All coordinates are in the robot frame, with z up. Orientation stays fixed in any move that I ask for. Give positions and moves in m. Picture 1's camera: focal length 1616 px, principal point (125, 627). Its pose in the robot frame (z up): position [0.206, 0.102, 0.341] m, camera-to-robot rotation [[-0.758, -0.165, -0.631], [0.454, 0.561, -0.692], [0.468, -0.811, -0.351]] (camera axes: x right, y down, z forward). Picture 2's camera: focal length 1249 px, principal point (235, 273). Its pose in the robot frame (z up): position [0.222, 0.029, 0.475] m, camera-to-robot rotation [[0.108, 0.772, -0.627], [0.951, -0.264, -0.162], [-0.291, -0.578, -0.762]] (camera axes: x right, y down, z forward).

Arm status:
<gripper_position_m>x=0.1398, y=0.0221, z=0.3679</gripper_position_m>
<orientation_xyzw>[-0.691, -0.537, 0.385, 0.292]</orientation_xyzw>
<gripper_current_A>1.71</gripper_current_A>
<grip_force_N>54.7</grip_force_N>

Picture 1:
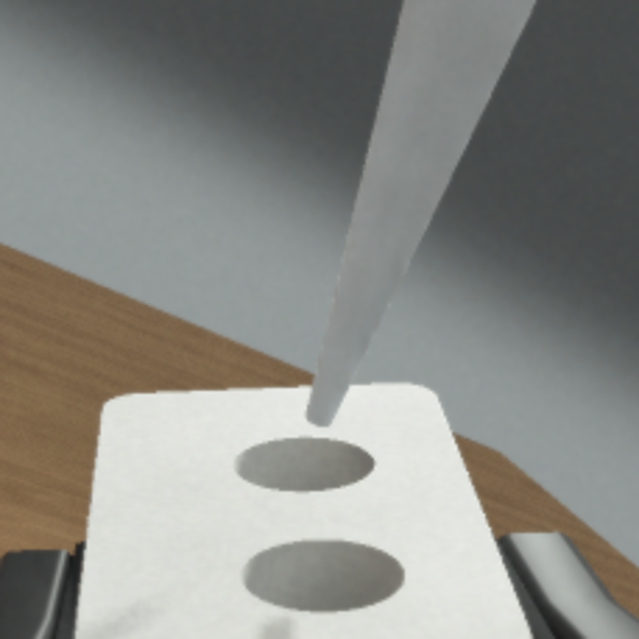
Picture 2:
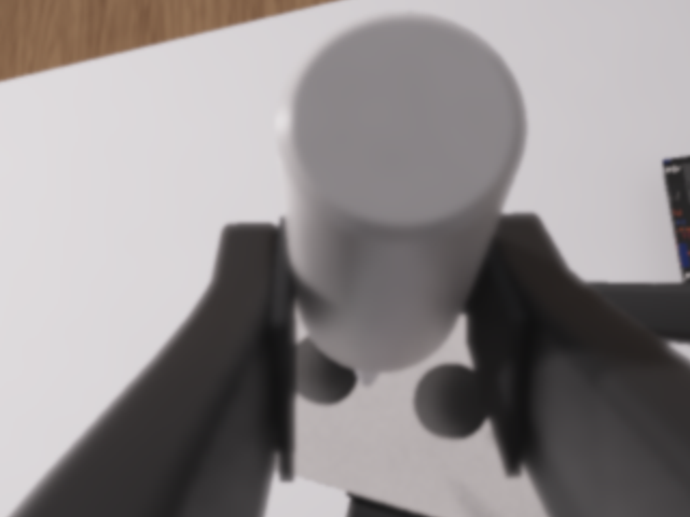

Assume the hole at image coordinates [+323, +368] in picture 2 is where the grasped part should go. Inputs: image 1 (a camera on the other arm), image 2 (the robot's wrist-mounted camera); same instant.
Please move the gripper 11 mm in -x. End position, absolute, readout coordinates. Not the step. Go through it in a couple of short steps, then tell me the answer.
Now at x=0.1398, y=0.0221, z=0.3679
Move by x=-0.0110, y=0.0000, z=0.0000
x: 0.1398 - 0.0110 = 0.1288
y: 0.0221 + 0.0000 = 0.0221
z: 0.3679 + 0.0000 = 0.3679
Answer: x=0.1288, y=0.0221, z=0.3679
